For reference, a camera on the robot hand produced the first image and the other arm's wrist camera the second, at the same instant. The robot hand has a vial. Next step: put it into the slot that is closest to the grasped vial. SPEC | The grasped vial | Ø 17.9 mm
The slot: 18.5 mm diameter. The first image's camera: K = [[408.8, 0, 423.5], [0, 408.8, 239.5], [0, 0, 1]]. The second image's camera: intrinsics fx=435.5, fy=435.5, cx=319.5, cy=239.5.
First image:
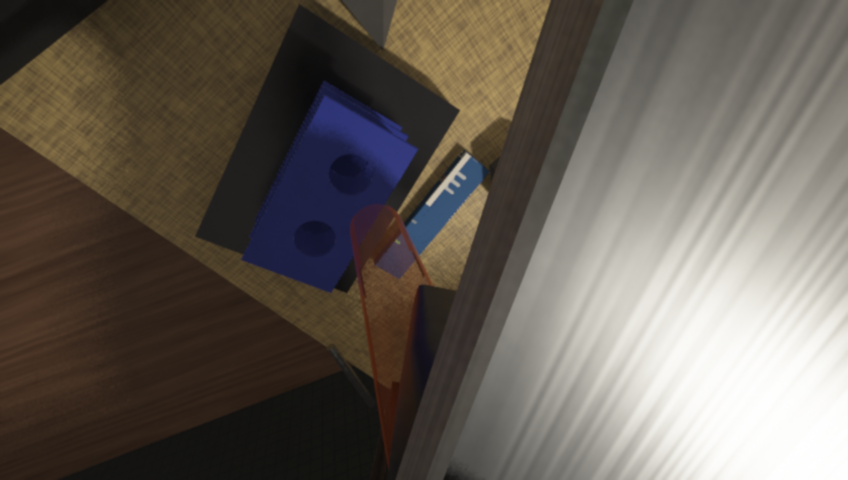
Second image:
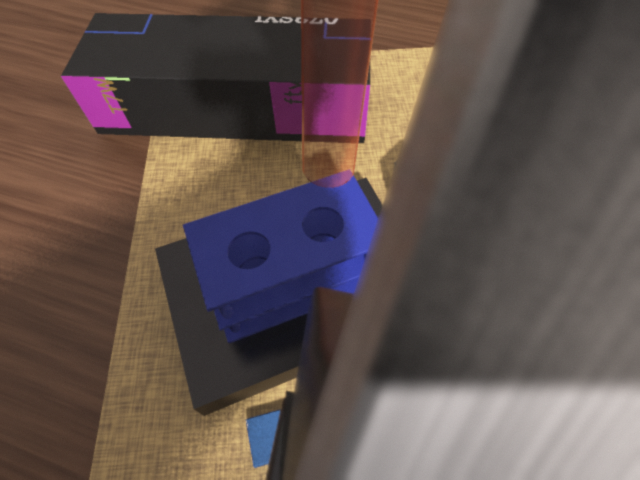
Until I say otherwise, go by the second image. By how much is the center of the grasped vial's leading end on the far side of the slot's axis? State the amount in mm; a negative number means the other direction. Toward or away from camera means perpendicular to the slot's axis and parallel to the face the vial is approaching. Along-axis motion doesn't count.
-6.5

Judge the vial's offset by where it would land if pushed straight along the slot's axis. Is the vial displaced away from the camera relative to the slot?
No

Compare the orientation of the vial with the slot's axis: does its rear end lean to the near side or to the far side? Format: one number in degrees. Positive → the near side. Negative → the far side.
-2

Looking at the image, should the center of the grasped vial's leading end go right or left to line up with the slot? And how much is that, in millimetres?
left, 2.3 mm

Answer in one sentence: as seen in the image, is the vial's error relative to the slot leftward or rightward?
Its error is rightward.
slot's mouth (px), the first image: (350, 175)
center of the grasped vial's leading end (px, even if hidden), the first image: (376, 228)
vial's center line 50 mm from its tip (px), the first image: (402, 310)
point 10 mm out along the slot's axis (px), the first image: (352, 183)
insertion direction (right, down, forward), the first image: [-0.21, -0.46, 0.86]
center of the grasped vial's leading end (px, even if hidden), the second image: (328, 169)
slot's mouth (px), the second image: (322, 223)
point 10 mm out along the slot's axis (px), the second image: (322, 211)
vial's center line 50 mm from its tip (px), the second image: (337, 32)
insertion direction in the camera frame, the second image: [0.02, 0.51, 0.86]
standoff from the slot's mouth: 45.0 mm
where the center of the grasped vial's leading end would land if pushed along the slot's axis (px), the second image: (328, 236)
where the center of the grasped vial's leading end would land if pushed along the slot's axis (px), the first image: (364, 183)

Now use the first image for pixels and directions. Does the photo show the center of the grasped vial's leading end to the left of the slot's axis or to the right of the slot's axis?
right
